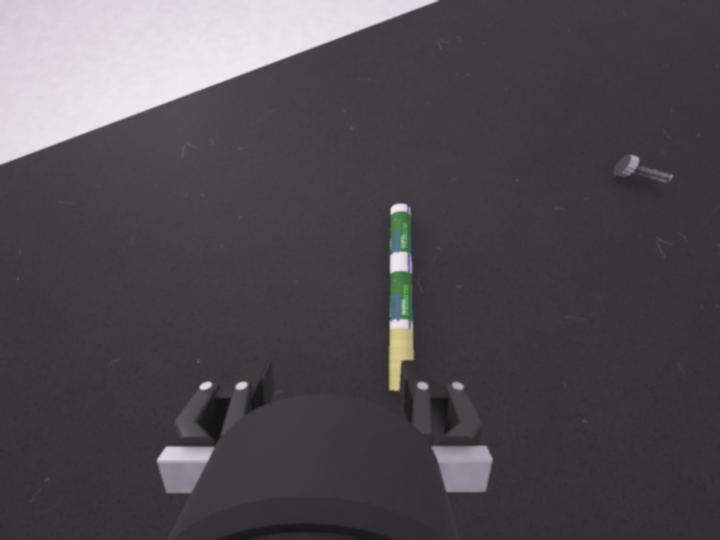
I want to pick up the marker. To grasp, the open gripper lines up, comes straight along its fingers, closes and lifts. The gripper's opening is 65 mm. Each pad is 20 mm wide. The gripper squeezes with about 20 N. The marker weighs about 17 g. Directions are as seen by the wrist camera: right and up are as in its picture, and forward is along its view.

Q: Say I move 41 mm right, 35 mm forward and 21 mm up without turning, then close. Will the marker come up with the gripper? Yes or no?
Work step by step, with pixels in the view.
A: Open fingertips: [354, 322] and [456, 323]
Their height above the table: 32 mm
Way in: clear.
Between the pads: nothing. They close 13 mm short of it.
Answer: No

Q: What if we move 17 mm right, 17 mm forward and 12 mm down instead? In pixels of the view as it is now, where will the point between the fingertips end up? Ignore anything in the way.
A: [368, 387]

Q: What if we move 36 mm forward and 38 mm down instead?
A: [341, 415]

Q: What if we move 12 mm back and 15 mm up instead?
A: [334, 354]

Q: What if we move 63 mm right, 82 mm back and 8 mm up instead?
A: [584, 474]
